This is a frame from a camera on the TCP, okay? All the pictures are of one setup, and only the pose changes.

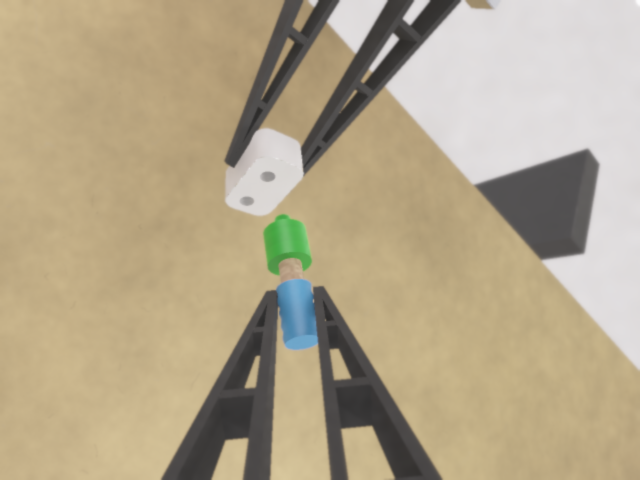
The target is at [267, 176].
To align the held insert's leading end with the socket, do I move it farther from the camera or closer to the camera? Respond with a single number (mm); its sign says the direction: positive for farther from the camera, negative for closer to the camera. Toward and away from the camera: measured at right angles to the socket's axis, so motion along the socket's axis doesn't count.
2.6
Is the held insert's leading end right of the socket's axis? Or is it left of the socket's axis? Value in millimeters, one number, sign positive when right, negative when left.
4.7
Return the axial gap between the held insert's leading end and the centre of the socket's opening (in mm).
24.2

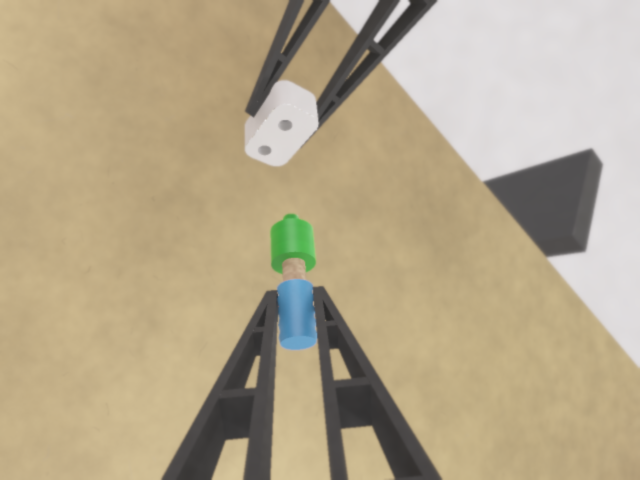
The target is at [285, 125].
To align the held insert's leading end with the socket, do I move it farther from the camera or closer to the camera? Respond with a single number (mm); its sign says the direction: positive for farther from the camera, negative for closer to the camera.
0.0
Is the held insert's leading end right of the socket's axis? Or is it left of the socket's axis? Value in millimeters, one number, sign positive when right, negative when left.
0.0
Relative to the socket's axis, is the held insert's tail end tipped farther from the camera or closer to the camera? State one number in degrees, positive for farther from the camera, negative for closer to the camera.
0
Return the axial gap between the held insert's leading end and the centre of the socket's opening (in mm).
51.6

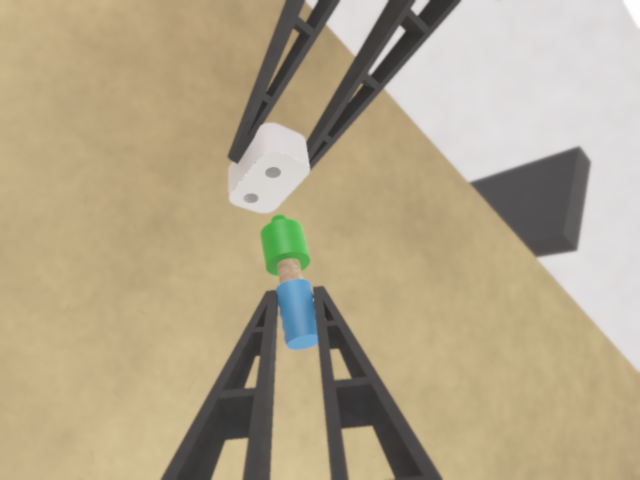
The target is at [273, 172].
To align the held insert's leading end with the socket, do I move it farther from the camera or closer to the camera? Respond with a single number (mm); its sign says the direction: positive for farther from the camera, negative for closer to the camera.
-3.2
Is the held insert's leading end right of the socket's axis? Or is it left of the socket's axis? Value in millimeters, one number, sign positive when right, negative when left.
0.6
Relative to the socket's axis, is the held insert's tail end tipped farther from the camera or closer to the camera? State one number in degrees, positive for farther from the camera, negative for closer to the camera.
0
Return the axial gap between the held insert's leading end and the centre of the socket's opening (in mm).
21.0

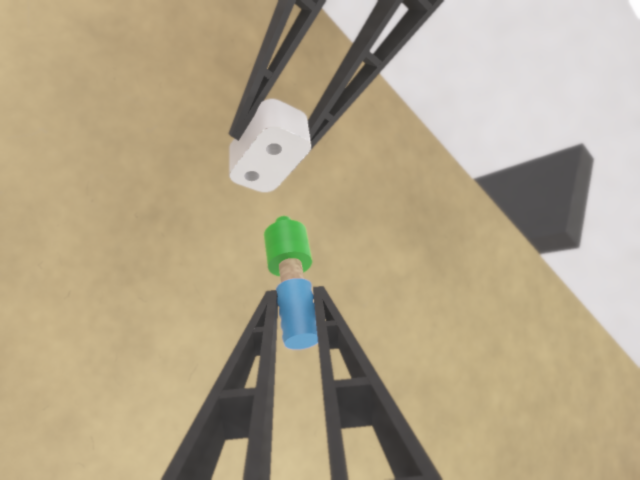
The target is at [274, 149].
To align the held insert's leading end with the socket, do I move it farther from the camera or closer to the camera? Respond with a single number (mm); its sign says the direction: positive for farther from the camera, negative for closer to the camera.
-10.4
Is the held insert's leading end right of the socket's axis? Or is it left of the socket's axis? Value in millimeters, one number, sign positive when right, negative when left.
1.1
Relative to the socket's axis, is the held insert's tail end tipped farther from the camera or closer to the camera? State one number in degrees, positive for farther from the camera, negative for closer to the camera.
-2
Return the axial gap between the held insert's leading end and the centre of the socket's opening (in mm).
27.9

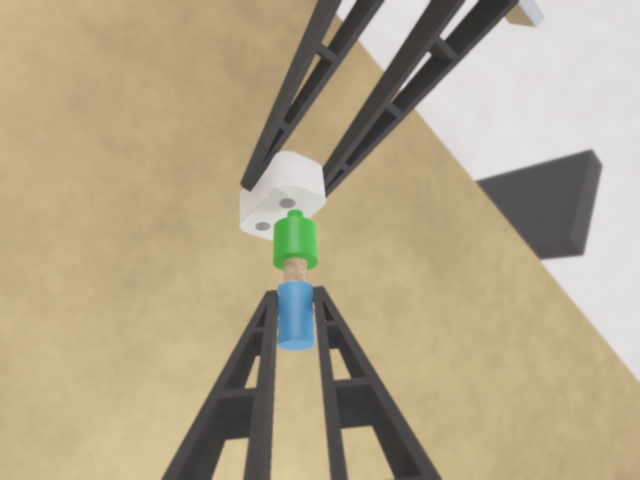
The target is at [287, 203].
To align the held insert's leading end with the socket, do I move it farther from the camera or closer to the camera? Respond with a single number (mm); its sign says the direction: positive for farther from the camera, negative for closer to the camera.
0.6
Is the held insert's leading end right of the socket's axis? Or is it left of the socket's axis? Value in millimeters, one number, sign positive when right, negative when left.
2.8
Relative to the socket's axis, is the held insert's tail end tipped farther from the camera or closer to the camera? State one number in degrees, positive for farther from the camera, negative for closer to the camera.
4
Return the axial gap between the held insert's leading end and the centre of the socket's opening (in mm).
5.3

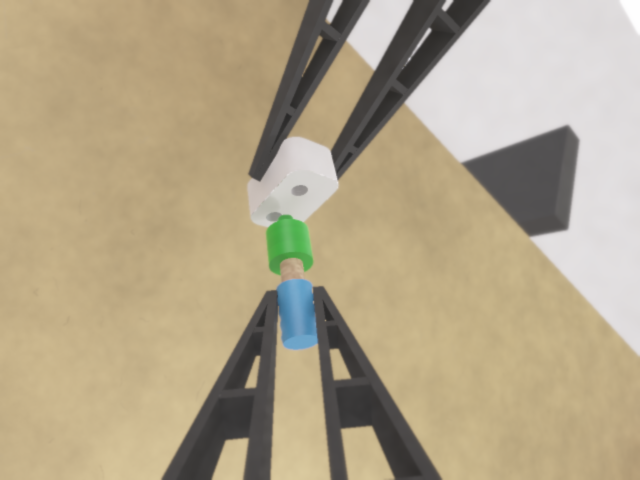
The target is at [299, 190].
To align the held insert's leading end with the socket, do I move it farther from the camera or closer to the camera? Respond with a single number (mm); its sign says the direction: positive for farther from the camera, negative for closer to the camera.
-9.2
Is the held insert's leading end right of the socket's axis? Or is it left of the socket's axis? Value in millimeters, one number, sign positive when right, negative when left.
-7.0
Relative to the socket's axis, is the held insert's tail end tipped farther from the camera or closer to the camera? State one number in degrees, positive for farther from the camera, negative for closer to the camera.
-3
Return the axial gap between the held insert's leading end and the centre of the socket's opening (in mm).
5.2

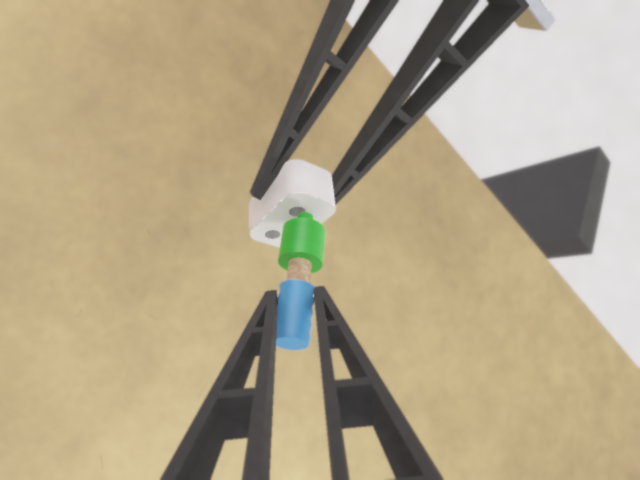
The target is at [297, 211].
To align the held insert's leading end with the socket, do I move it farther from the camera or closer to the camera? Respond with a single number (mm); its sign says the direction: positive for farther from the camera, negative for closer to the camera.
-0.2
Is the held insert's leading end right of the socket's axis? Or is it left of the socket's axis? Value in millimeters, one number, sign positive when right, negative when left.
3.1
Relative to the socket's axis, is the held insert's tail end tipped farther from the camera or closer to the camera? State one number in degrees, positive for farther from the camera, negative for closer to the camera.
0
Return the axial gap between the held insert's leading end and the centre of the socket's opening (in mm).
2.4

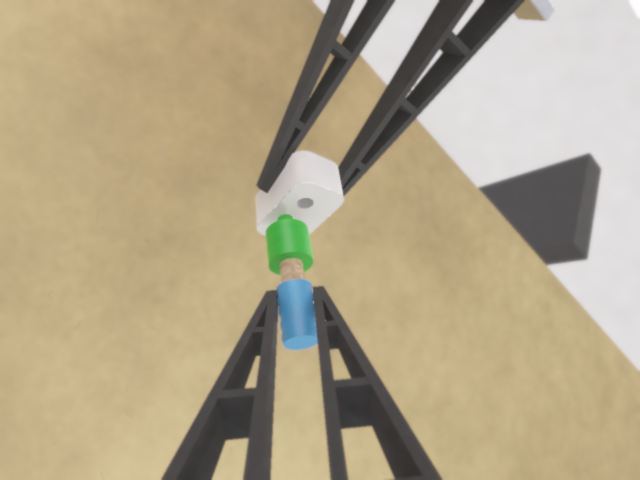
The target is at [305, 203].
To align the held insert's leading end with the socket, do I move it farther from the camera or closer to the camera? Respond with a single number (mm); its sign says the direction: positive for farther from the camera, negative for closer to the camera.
-4.3
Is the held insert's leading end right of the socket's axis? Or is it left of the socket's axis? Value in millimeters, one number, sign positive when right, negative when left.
-8.2
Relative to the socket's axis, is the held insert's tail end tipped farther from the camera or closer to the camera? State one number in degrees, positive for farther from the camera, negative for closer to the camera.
0
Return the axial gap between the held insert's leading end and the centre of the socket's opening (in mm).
3.0
